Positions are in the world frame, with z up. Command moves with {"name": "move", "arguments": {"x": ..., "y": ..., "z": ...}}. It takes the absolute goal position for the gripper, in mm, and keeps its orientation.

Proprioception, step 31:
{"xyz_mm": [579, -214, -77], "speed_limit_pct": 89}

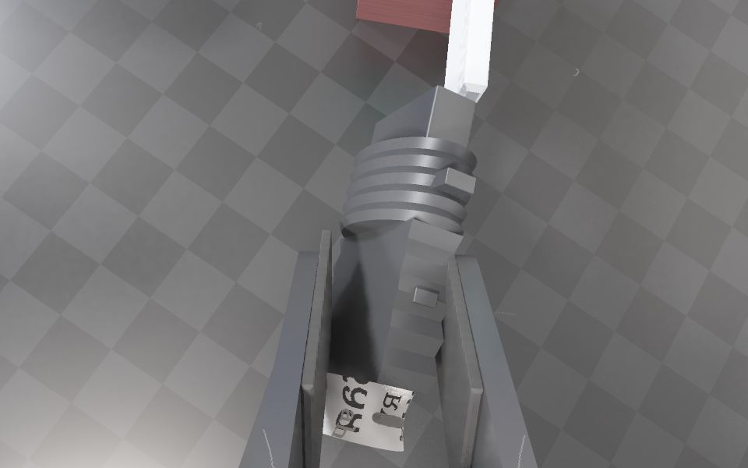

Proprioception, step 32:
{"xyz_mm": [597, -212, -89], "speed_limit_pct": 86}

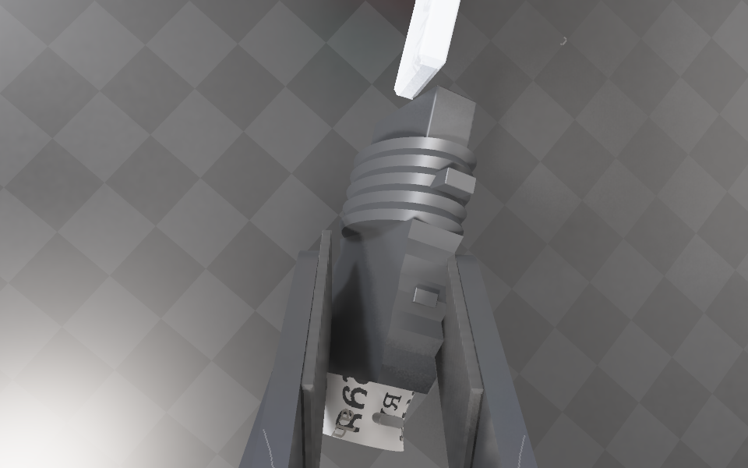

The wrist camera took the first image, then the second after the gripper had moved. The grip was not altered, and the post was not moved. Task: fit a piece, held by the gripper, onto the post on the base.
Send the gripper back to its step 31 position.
{"name": "move", "arguments": {"x": 579, "y": -214, "z": -77}}
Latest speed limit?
86%
